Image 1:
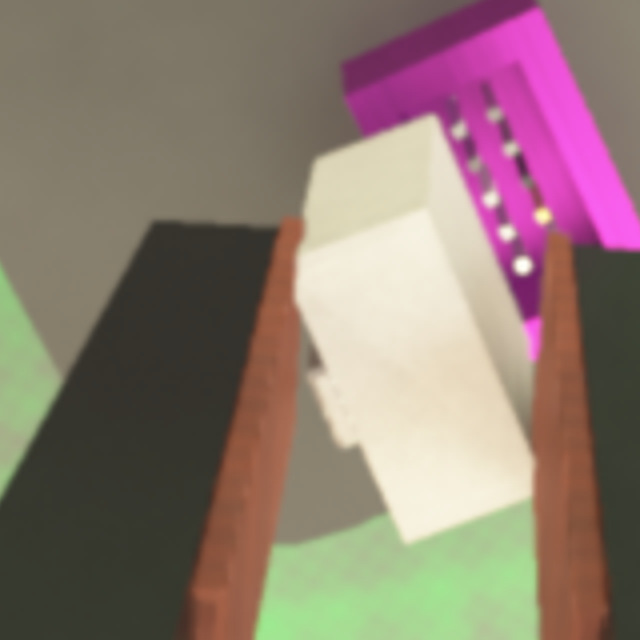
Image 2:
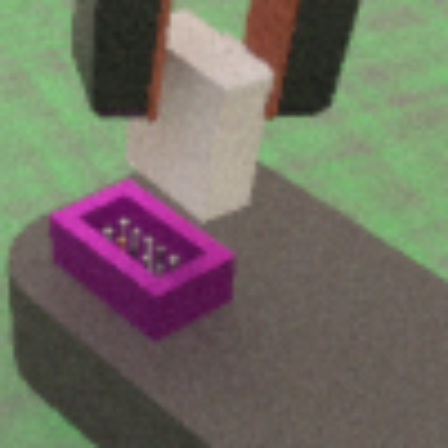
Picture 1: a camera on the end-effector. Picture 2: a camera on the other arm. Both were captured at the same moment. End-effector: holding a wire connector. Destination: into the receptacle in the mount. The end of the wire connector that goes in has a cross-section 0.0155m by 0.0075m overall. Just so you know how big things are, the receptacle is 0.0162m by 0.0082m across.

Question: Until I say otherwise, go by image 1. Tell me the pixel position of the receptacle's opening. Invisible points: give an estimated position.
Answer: (511, 198)

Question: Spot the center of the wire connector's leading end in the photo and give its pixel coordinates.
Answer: (424, 250)

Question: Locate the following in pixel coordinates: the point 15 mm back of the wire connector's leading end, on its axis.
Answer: (417, 351)

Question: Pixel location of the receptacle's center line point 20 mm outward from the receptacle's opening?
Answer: (547, 323)

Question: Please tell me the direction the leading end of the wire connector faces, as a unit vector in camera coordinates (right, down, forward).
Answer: [-0.07, -0.24, 0.97]

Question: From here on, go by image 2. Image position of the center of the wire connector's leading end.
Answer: (185, 184)

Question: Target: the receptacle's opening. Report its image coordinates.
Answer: (141, 234)

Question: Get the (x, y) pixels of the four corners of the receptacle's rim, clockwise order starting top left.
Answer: (76, 216), (125, 193), (208, 253), (158, 278)

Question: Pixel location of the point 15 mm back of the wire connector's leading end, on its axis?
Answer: (201, 75)

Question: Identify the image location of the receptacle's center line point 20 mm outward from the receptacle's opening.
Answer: (144, 95)

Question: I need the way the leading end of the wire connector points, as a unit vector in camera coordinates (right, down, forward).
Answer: [-0.12, 0.72, 0.68]

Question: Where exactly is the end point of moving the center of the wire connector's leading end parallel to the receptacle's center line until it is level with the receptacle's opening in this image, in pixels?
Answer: (183, 224)

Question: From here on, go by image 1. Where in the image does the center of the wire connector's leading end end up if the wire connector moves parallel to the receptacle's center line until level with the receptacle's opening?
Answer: (418, 214)

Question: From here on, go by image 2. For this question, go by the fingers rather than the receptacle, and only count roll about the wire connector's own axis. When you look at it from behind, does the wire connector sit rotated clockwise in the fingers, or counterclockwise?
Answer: counterclockwise

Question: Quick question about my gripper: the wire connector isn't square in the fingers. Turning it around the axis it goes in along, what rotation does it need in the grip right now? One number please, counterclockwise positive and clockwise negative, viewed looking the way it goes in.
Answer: -26°

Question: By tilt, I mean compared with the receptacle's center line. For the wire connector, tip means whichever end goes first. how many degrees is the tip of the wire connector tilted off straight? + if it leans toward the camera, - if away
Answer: +2°

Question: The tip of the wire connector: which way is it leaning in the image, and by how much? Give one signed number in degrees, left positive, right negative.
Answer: 5°

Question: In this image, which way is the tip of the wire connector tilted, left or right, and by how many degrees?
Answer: Left, 5 degrees

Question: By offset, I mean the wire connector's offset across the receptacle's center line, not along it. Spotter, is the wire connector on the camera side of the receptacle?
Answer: No

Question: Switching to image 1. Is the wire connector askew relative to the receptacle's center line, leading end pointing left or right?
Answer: Right

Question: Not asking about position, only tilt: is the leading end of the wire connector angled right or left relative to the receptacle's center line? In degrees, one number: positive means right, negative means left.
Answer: +5
